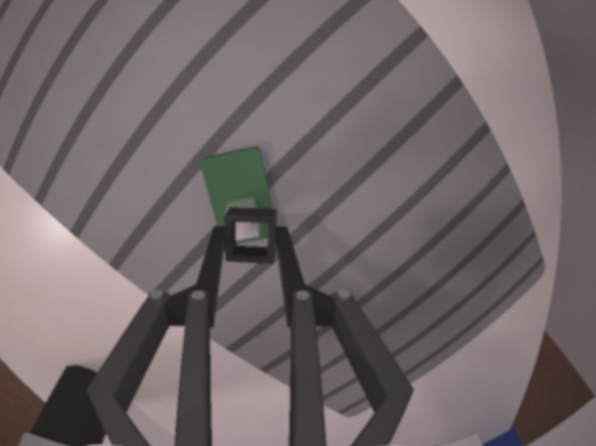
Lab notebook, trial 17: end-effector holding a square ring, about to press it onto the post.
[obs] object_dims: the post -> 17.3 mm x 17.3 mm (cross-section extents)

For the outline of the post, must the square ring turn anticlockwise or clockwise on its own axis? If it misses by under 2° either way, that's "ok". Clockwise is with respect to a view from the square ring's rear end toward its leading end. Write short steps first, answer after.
Across its leading end, its midline runs from (229, 229) to (276, 231)
Matched to the post, that would run from (230, 234) to (275, 226)
So it's rolled about 12° clockwise
Answer: Anticlockwise
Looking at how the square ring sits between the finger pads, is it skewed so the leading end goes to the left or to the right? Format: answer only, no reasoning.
Right
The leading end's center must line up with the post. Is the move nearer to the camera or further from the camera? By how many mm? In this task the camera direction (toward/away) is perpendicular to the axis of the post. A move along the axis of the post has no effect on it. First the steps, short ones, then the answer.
Leading end at (252, 230), post at (241, 226)
Gap along the axis ≈ 13.2 mm
Pushed straight on, it lands at (253, 220)
Its miss has a component of 6.3 px nearer to the camera
Scale that way ≈ 1.56 px/mm
Offset = 6.3 / 1.56 = 4.0 mm
Answer: Further, 4.0 mm
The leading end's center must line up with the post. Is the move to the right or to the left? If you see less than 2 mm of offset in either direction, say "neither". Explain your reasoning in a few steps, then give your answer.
Leading end at (252, 230), post at (241, 226)
Gap along the axis ≈ 13.2 mm
Pushed straight on, it lands at (253, 220)
Its miss has a component of 11.0 px to the right
Scale that way ≈ 1.71 px/mm
Offset = 11.0 / 1.71 = 6.4 mm
Answer: Left
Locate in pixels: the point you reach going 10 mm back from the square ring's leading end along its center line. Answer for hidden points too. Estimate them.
(250, 236)
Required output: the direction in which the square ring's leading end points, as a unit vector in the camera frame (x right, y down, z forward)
[0.12, -0.33, 0.94]
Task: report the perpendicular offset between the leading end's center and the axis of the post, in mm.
7.6 mm
